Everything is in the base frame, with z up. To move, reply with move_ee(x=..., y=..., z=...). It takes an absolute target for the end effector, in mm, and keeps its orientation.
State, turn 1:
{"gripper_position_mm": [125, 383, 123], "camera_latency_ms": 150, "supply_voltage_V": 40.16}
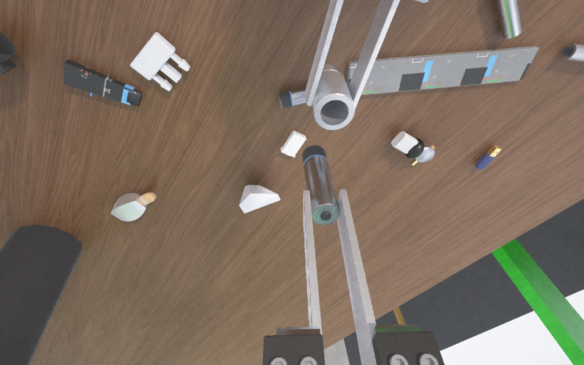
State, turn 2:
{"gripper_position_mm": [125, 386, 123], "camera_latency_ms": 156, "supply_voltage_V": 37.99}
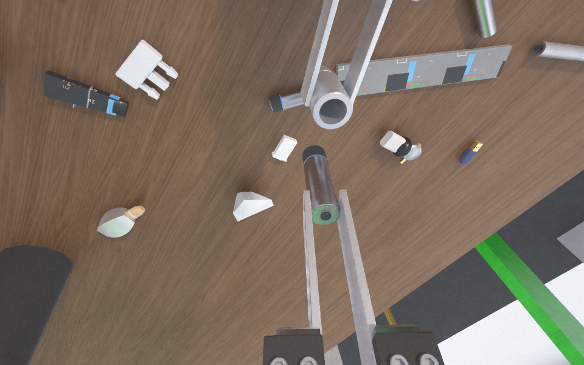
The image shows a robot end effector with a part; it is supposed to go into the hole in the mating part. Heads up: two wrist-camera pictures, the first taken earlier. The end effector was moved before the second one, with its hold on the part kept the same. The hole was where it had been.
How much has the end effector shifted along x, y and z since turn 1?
[0, 3, 0]
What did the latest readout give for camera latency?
156 ms
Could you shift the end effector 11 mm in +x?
move_ee(x=136, y=386, z=123)
